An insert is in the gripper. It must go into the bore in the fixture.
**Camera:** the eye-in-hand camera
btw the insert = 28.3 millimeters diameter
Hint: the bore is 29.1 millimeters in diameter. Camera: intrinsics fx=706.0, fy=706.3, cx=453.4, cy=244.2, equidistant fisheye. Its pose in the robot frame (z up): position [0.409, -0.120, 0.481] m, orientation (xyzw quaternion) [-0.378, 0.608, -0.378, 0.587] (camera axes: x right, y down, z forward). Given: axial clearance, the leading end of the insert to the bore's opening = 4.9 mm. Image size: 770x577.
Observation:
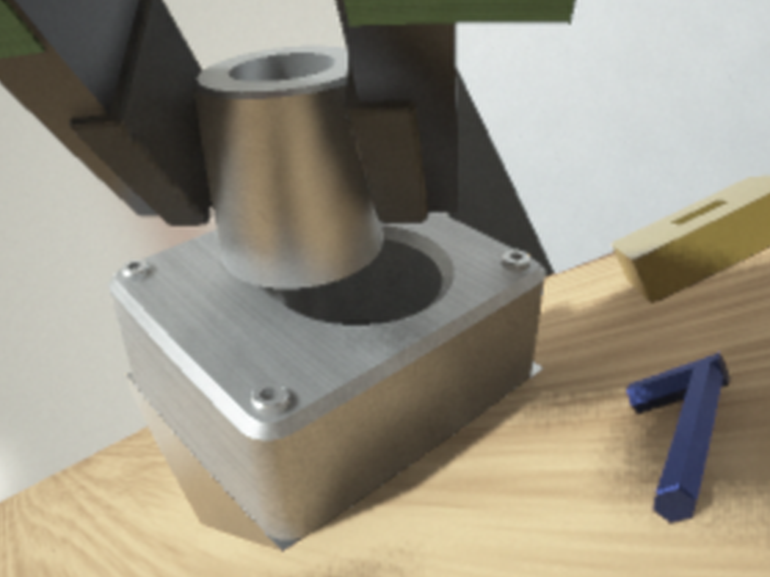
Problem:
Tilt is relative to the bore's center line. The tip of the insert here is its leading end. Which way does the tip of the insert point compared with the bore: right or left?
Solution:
Right
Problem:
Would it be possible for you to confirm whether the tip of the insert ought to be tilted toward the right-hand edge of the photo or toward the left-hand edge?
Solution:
It ought to be tilted toward the left-hand edge.
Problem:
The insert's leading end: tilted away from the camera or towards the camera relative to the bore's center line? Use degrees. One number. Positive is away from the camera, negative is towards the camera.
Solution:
-2
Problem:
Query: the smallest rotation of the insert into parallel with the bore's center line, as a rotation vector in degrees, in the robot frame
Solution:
[3, -2, 1]
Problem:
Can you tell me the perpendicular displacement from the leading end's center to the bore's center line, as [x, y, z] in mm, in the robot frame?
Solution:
[0.4, -9.1, -4.5]
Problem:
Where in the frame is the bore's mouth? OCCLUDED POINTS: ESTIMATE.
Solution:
x=360, y=268
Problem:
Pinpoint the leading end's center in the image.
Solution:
x=302, y=244
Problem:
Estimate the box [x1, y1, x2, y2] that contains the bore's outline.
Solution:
[278, 228, 442, 317]
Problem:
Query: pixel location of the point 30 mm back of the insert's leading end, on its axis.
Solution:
x=283, y=76
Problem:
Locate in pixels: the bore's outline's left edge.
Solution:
x=278, y=273
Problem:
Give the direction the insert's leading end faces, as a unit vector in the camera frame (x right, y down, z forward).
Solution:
[0.01, 0.87, 0.49]
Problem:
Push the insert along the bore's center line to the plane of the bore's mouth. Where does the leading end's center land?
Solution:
x=304, y=268
